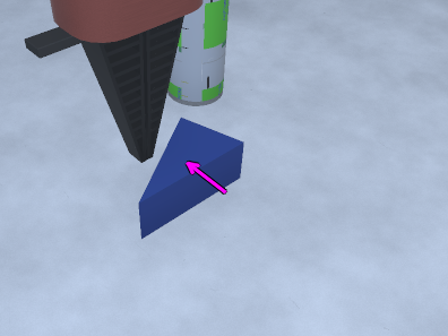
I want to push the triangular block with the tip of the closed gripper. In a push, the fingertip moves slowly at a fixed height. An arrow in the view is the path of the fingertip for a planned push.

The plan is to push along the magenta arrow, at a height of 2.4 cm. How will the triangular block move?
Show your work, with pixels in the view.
The push goes from [224, 191] to [188, 163].
In the view, it goes mostly left.
The center of mass is at [189, 170]. Projected to the push's height, it's at [189, 164].
The push's line passes through the center of mass.
Pushing left, through the center of mass, slides it with almost no turn.
Answer: It slides along with almost no turn.
